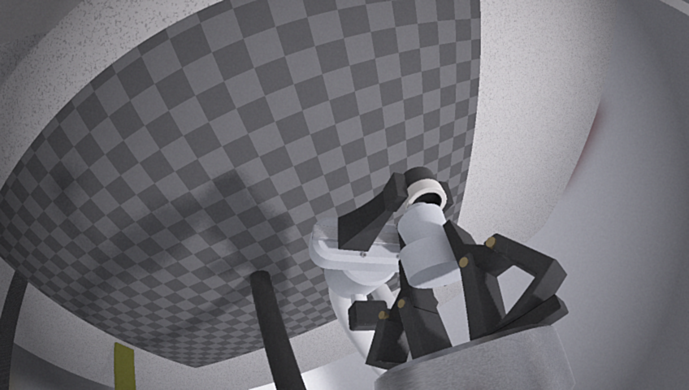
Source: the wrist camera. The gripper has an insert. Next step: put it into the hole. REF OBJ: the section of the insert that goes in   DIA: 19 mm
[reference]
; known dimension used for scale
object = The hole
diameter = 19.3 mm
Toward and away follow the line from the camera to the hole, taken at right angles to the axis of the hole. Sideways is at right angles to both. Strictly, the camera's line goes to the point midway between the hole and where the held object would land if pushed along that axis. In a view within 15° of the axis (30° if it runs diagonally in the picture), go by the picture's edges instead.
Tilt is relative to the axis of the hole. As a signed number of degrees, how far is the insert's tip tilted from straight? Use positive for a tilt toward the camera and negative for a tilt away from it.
+3°

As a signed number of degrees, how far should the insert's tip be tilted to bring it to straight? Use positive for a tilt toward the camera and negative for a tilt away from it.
-3°

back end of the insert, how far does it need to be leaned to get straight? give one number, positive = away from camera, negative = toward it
-3°

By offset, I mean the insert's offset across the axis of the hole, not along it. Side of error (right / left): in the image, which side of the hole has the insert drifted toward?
Left

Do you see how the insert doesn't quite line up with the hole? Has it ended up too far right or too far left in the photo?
It's ended up too far left.

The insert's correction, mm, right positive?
8.2 mm

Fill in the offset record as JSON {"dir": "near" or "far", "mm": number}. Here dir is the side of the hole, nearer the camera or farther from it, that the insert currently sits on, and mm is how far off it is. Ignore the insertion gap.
{"dir": "far", "mm": 1.9}

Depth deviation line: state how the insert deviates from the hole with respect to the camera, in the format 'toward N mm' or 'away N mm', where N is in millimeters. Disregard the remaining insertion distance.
away 1.9 mm

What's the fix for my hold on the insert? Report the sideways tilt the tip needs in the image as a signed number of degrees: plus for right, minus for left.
2°

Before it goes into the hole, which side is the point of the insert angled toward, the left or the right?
It's angled toward the left.
